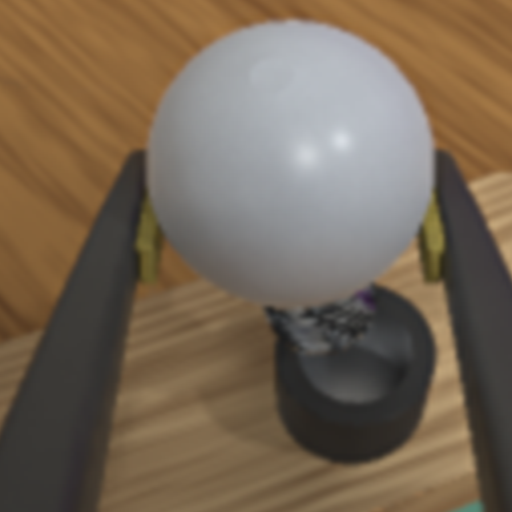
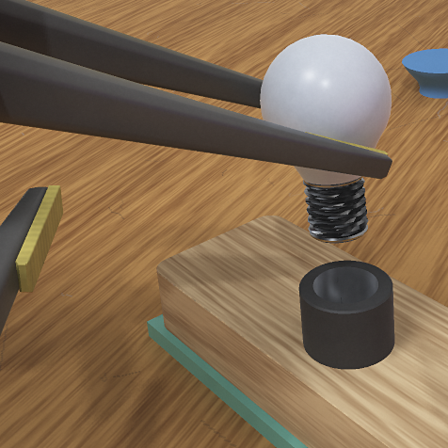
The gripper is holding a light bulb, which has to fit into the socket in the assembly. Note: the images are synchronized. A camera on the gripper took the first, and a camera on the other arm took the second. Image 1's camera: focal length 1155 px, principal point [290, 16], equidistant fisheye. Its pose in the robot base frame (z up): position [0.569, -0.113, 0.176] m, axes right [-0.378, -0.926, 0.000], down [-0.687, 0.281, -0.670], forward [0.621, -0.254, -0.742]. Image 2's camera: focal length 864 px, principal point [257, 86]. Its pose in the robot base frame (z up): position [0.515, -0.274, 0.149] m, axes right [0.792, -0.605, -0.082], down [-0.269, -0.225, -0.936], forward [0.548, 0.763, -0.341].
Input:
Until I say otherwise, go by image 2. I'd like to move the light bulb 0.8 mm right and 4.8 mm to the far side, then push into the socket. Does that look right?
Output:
No. That move goes the wrong way. Swing the light bulb's top 2° right and 7° to the near side, pivoting on its leading end. Move the light bulb 0.8 mm right and 4.8 mm to the near side. Then slide it straight in.
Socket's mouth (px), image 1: [356, 350]
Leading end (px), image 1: [321, 306]
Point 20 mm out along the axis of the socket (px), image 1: [364, 276]
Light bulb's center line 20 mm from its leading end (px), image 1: [302, 222]
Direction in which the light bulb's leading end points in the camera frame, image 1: [0.12, 0.66, 0.74]
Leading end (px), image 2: [338, 231]
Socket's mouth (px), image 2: [345, 284]
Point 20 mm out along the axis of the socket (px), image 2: [341, 206]
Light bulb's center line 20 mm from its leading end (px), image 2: [330, 148]
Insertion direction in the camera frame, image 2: [0.08, 0.94, 0.34]
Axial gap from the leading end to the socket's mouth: 11.0 mm
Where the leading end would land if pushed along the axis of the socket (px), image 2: [341, 273]
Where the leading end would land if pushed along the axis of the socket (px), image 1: [319, 345]
